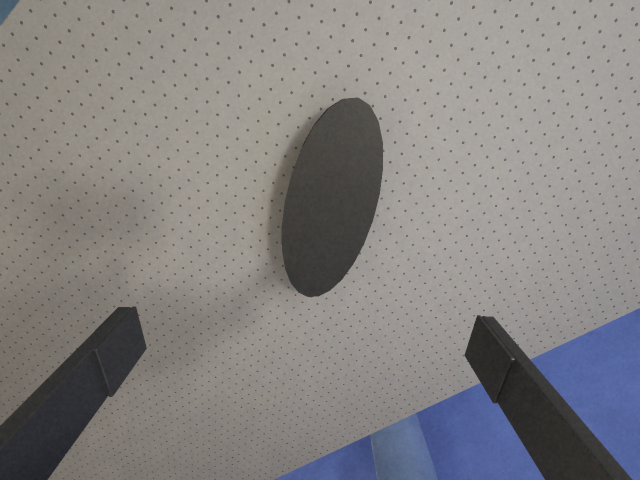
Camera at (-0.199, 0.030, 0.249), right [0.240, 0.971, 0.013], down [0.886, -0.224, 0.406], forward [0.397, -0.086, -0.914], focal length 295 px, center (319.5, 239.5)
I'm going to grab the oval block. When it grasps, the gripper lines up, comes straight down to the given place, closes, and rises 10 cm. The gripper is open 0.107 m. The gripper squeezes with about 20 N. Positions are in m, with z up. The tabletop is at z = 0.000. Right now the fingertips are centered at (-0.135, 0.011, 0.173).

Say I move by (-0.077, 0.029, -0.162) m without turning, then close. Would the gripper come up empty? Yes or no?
Yes

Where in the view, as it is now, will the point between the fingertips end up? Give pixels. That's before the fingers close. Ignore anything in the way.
(325, 85)
